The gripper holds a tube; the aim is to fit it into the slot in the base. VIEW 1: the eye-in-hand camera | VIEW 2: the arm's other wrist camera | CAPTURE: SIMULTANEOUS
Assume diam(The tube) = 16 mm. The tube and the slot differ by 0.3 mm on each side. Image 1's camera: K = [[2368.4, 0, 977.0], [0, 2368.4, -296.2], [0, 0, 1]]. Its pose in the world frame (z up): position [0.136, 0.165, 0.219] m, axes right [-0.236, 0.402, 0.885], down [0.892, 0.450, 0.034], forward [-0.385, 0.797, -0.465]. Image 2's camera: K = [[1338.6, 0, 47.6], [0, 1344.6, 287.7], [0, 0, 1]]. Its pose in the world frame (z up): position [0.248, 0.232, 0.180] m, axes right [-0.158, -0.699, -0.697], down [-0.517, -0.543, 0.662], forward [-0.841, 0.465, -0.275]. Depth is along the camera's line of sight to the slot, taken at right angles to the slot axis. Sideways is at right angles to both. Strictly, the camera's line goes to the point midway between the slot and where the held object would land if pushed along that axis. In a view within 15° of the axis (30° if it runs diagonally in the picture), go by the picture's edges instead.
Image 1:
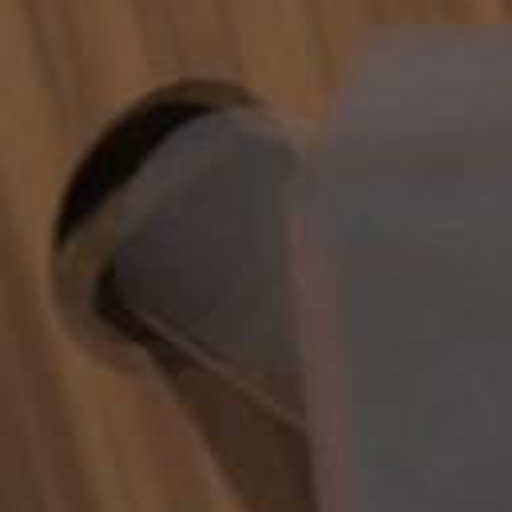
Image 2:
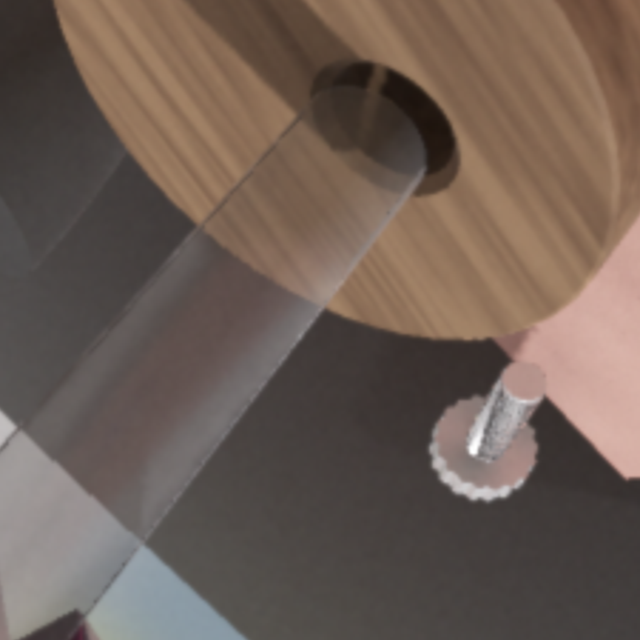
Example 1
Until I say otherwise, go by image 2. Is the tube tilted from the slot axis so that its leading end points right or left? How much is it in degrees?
Left, 1.5°
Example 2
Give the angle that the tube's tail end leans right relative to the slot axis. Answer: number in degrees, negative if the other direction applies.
+1.5
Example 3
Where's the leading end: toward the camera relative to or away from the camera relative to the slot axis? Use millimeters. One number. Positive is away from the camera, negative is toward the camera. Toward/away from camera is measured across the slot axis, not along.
+1.8
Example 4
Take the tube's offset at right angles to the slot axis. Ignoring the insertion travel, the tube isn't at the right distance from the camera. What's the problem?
It's too far from the camera.
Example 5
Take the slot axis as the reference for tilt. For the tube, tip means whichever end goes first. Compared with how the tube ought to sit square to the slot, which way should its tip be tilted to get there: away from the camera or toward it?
Toward it
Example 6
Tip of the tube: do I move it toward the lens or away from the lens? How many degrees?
Toward the lens, 9.7°
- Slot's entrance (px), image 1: [180, 227]
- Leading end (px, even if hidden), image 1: [215, 216]
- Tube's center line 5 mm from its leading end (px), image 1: [253, 239]
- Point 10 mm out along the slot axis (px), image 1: [276, 257]
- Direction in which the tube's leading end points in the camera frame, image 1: [-0.72, -0.16, 0.67]
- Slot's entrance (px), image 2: [382, 129]
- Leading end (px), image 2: [365, 139]
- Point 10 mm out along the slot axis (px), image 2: [335, 183]
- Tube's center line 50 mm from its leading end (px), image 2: [133, 420]
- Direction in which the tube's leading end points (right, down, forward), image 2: [0.58, -0.61, 0.54]
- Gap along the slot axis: 1.4 mm
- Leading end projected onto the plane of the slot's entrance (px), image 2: [372, 132]
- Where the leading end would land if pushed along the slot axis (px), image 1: [202, 212]
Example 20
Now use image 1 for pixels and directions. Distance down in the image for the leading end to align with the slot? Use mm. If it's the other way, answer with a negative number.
+1.3
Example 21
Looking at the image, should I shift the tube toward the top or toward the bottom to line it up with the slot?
Shift it toward the bottom of the image.
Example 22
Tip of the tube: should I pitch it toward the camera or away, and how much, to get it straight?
Toward, 5.5°
